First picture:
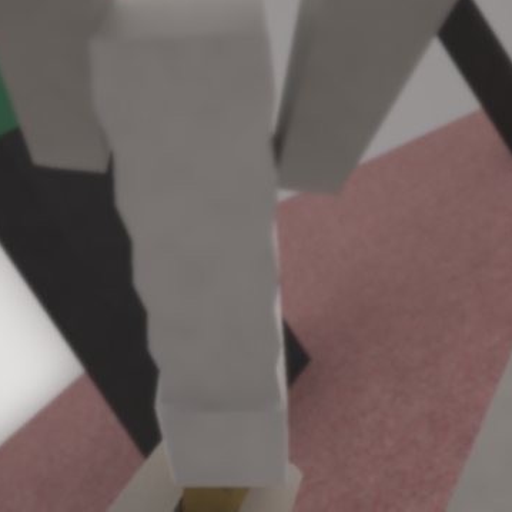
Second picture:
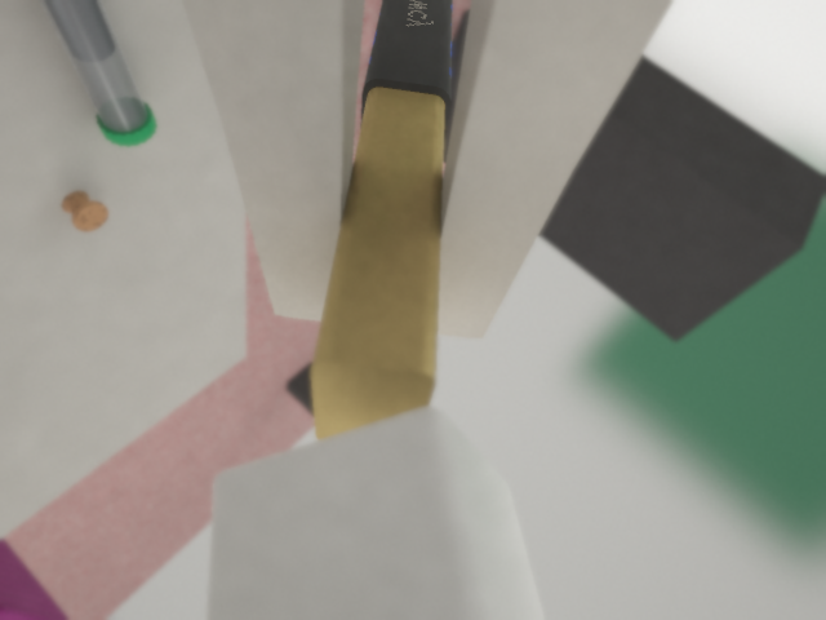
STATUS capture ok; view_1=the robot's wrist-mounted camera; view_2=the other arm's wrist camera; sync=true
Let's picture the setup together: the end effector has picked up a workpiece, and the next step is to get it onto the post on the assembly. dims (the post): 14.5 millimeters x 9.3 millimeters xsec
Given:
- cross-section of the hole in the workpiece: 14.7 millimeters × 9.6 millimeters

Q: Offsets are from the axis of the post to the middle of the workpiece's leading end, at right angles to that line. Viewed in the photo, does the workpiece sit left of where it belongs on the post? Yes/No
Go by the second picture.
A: No
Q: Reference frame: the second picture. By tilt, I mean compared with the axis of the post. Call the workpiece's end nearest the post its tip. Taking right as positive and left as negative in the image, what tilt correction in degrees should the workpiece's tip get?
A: 13°
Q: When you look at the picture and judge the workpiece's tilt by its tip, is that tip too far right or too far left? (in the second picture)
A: The tip is too far left.
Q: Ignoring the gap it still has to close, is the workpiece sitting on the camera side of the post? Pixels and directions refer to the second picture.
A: No
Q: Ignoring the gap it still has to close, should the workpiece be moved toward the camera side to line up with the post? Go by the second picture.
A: Yes
